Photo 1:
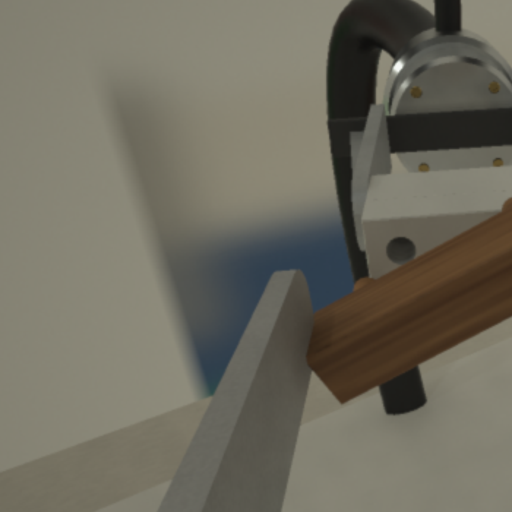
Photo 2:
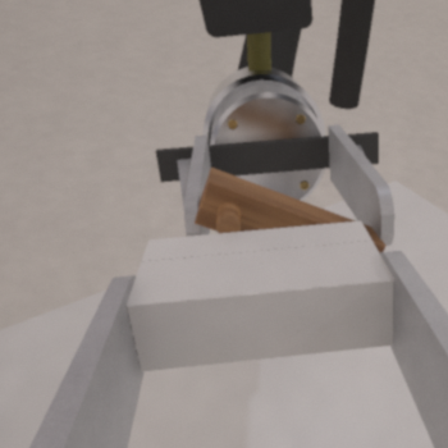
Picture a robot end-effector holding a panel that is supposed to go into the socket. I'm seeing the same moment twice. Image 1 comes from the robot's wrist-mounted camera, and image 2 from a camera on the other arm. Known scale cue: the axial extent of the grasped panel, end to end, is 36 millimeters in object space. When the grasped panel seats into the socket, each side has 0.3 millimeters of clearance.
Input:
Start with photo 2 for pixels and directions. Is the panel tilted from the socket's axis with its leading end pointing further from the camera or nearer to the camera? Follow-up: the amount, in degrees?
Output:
2° nearer
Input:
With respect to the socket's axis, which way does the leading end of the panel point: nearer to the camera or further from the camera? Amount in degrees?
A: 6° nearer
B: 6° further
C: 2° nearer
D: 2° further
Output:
C
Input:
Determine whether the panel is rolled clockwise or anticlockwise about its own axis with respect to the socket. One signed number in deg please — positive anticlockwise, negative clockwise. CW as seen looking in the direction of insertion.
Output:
25
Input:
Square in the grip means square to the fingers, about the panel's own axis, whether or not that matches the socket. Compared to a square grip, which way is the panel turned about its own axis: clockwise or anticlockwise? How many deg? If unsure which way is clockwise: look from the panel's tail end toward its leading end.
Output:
25° anticlockwise
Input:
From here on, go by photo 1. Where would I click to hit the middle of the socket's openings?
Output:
(485, 244)
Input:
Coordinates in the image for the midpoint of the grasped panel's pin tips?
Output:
(440, 249)
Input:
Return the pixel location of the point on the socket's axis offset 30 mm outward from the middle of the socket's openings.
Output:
(496, 293)
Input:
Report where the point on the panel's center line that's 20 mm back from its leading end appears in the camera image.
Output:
(443, 284)
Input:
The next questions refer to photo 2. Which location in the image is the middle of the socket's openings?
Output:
(259, 258)
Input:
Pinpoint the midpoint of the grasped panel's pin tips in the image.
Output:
(297, 251)
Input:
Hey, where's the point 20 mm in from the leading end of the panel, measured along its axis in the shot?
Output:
(291, 230)
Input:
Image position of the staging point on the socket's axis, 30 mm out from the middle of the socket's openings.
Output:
(255, 224)
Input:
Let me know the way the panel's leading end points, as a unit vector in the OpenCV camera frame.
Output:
[0.11, 0.43, -0.90]
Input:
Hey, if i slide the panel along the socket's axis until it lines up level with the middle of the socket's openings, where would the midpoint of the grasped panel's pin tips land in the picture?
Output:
(298, 253)
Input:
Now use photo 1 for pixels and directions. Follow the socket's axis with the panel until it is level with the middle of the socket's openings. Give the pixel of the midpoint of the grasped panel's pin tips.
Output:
(440, 246)
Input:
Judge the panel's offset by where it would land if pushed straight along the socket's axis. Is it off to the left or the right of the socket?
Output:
left
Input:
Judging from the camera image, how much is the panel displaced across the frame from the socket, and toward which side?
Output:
11.6 mm toward the left
